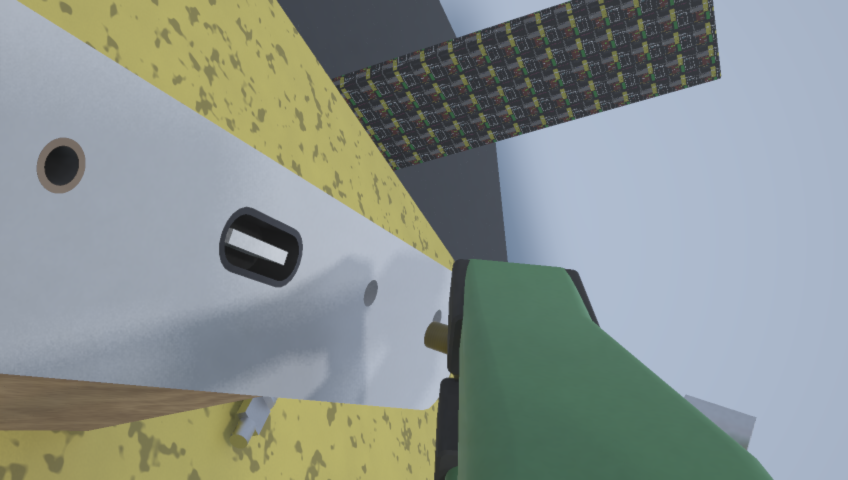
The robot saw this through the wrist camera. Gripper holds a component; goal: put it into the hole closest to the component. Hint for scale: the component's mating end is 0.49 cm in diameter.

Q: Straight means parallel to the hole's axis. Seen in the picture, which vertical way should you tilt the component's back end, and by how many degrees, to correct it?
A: Up, 2°
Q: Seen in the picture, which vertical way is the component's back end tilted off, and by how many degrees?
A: Down, 2°
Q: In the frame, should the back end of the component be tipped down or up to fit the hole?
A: up
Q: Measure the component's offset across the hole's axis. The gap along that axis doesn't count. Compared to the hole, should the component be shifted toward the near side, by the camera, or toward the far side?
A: Toward the far side, 9.7 mm.
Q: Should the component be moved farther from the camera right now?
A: Yes
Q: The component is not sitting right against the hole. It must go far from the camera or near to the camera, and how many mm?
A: Far from the camera, by 9.7 mm.
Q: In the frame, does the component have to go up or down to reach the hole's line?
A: It has to go up in the frame.
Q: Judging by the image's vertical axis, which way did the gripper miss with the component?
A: Down
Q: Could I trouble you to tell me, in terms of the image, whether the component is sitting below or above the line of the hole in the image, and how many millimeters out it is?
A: Below, 4.1 mm
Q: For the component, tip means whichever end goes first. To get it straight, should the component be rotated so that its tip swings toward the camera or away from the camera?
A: Toward the camera
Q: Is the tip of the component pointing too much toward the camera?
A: No
